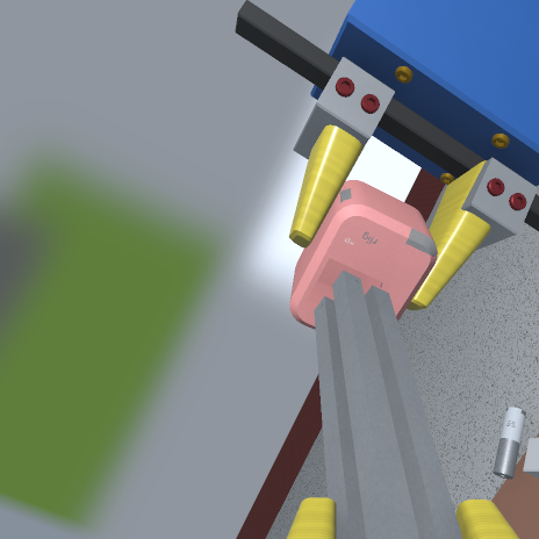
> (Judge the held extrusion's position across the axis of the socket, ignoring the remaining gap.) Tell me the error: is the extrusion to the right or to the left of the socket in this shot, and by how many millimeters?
To the right, 2 millimeters

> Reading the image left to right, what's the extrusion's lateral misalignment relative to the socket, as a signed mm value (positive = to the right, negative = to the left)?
+2 mm

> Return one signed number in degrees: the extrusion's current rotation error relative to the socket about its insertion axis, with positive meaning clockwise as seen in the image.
6

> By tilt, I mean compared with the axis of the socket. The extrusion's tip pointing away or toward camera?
toward

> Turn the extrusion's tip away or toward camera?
away

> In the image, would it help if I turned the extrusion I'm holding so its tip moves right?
Yes

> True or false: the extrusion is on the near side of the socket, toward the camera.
False

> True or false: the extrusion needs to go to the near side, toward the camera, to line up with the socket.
True

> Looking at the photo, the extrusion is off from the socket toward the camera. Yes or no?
No
